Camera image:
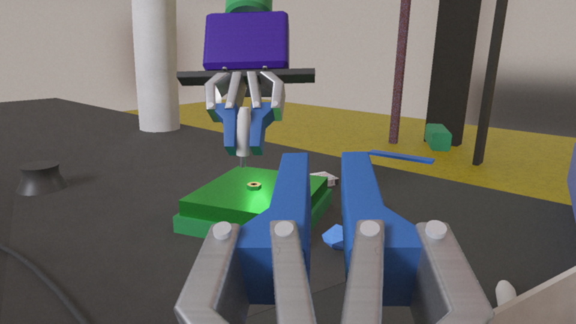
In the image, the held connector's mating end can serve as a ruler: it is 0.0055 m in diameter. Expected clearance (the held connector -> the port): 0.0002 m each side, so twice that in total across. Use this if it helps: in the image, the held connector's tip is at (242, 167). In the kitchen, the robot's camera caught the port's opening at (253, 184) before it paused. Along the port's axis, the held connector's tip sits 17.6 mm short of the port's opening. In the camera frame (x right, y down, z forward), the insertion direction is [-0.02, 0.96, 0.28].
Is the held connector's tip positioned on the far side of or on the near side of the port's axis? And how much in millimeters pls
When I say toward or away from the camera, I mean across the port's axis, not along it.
Hard to tell from this view: somewhere between 11 mm to the near side and 1 mm to the far side. I'd look again from closer, or from another side.
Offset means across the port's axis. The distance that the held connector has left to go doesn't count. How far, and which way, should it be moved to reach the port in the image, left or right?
10 mm right
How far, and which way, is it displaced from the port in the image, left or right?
10 mm left
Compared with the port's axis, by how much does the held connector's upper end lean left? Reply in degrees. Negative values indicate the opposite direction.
-3
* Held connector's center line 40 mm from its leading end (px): (244, 119)
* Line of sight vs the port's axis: 71 degrees
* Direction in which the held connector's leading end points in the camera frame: [-0.07, 0.96, 0.27]
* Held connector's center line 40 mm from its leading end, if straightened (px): (241, 119)
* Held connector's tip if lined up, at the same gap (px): (253, 164)
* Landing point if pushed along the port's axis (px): (242, 187)
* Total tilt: 3 degrees
